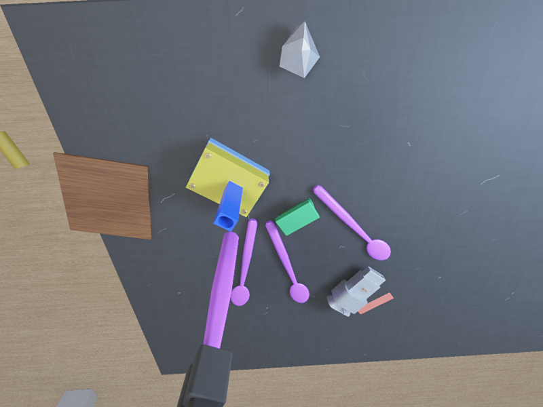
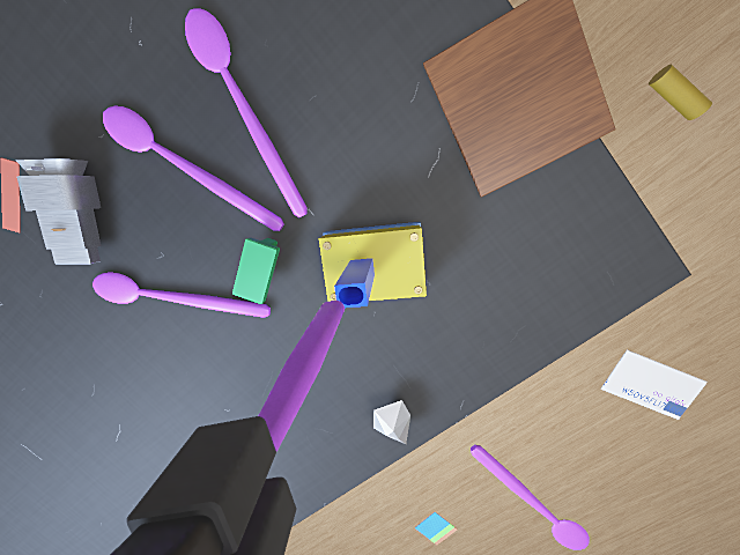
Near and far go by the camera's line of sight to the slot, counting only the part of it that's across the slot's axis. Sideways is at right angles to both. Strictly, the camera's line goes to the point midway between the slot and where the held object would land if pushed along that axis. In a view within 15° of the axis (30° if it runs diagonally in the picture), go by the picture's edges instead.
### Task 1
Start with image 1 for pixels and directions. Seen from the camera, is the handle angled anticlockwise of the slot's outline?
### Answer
Yes
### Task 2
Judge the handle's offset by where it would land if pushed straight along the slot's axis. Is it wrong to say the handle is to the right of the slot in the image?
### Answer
No
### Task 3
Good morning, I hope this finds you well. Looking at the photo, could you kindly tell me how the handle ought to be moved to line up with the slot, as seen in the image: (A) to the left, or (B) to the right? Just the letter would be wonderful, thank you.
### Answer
A
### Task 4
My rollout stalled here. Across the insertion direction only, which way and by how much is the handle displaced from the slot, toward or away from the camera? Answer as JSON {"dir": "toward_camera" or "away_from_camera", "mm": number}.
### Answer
{"dir": "away_from_camera", "mm": 1.7}
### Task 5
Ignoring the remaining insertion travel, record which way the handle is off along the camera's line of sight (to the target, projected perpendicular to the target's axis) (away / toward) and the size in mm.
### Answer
Away, 1.7 mm
